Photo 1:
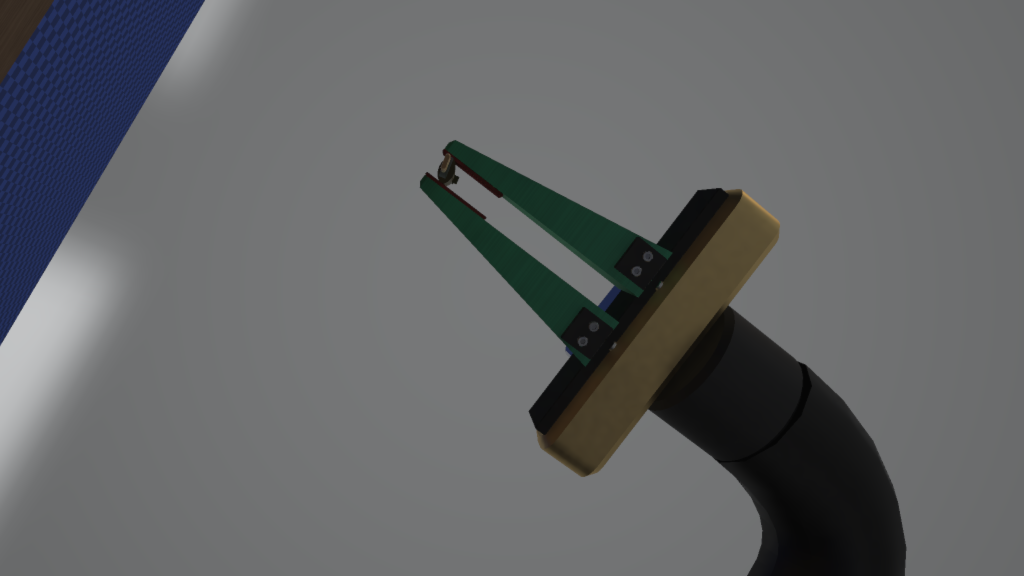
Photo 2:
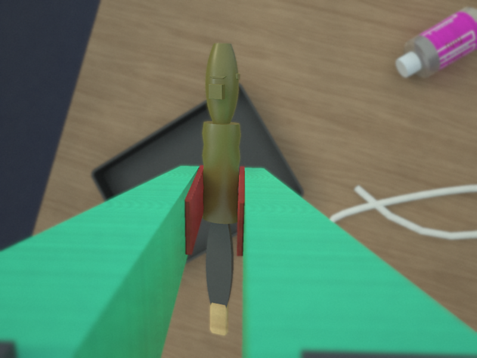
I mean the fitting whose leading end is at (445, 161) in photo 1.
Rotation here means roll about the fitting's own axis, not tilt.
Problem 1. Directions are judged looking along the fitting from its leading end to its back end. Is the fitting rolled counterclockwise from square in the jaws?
Yes
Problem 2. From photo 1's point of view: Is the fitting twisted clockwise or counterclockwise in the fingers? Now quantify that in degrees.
Counterclockwise, 14.6°
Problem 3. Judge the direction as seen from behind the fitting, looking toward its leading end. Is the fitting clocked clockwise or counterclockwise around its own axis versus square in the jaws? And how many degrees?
Clockwise, 14.6°
